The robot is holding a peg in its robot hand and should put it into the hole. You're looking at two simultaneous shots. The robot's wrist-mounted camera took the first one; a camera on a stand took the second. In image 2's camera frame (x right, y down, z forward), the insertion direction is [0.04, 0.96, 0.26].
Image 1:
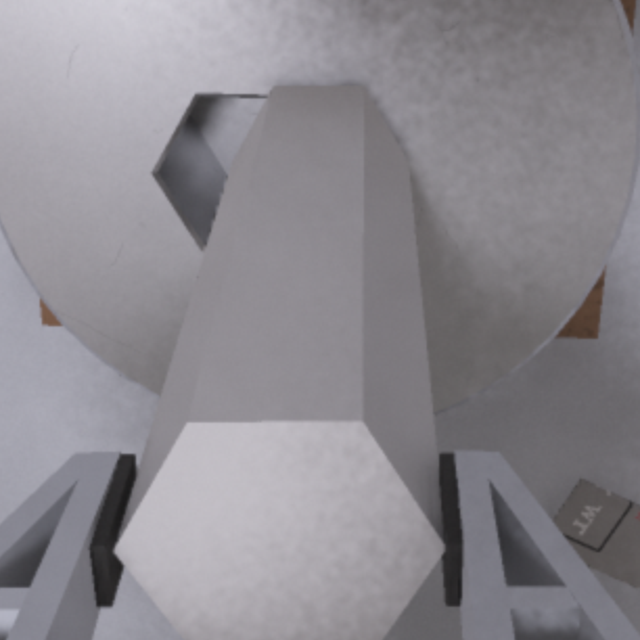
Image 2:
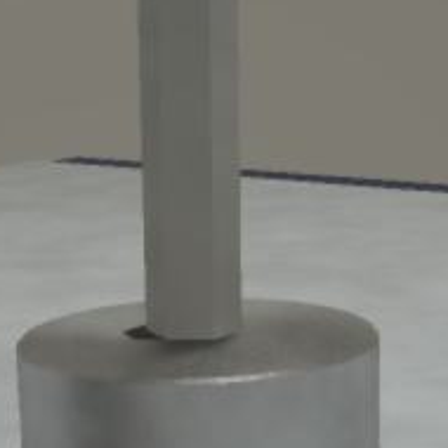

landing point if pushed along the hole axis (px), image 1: (320, 158)

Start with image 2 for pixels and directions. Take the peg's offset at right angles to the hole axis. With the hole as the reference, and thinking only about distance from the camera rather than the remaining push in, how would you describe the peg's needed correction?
Further from the camera

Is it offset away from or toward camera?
Toward
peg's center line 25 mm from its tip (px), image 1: (315, 211)
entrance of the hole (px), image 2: (167, 329)
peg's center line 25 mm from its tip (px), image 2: (192, 246)
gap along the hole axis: 2.0 mm
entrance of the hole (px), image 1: (246, 175)
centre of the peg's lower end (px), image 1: (320, 162)

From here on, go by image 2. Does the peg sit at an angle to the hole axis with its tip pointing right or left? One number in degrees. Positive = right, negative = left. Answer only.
-0.7
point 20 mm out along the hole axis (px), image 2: (165, 264)
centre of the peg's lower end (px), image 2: (193, 329)
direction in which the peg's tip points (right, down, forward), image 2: [0.03, 0.96, 0.26]
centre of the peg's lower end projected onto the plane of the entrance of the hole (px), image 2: (193, 336)

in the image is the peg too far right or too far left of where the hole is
too far right

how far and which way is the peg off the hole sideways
7.8 mm right

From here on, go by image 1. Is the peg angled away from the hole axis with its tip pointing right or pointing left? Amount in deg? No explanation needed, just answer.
0.1 degrees left

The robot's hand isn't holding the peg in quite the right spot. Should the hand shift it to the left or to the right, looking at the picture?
It should shift it to the left.

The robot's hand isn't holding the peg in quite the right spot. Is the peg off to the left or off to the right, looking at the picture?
It's off to the right.
